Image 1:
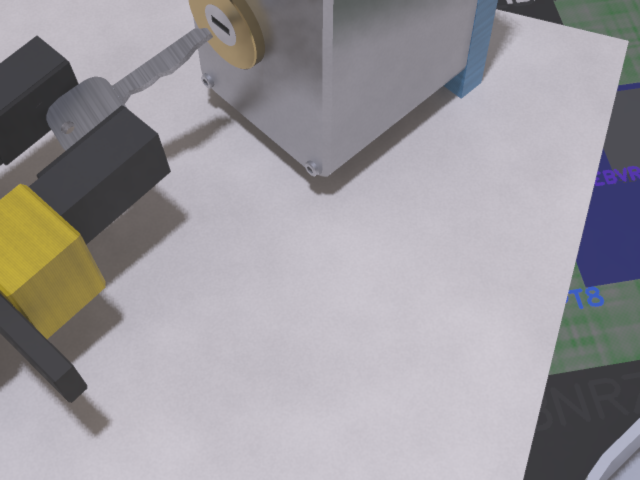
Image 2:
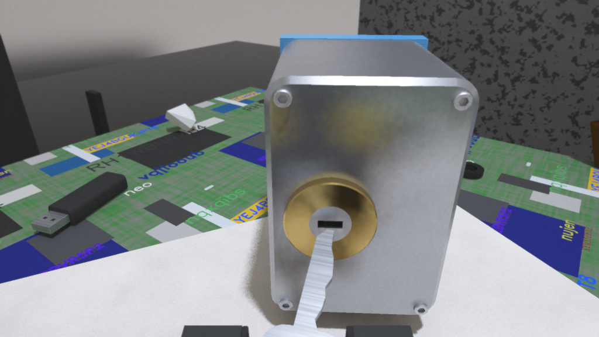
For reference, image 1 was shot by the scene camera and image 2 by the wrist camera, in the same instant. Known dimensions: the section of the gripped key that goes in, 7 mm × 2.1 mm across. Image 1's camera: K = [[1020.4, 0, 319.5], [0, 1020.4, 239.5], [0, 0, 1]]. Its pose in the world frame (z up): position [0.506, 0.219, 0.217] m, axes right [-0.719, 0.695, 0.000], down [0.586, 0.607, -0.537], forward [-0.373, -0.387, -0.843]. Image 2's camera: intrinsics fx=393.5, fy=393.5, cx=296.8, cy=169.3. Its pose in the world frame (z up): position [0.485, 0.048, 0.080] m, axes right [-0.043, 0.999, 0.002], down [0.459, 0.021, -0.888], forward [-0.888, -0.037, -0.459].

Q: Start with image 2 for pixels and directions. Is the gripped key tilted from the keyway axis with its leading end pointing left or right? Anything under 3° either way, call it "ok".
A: right
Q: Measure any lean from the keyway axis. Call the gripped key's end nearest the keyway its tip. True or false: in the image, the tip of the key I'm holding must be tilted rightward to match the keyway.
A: False
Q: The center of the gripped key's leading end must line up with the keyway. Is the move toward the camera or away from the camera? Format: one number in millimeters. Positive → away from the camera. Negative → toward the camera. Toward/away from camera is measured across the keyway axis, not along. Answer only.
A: -0.1
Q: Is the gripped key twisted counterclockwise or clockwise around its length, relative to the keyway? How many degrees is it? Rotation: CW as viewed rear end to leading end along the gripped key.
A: 0°
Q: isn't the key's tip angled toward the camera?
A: yes
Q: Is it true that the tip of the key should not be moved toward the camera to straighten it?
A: Yes
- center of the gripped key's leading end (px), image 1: (210, 32)
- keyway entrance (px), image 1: (220, 25)
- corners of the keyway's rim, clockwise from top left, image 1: (211, 14), (229, 29), (230, 35), (212, 21)
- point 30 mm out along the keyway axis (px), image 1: (135, 82)
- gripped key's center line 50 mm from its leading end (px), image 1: (61, 136)
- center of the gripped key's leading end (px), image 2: (330, 232)
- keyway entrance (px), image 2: (330, 224)
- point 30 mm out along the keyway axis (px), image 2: (334, 297)
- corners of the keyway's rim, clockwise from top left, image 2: (317, 220), (343, 221), (342, 228), (317, 227)
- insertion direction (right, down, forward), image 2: [0.04, -0.46, 0.89]
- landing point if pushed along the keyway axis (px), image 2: (330, 224)
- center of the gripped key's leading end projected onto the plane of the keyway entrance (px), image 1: (220, 25)
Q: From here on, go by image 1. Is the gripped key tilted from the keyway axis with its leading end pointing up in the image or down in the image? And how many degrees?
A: up, 1°
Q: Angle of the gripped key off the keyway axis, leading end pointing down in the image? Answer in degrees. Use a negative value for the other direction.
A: -1
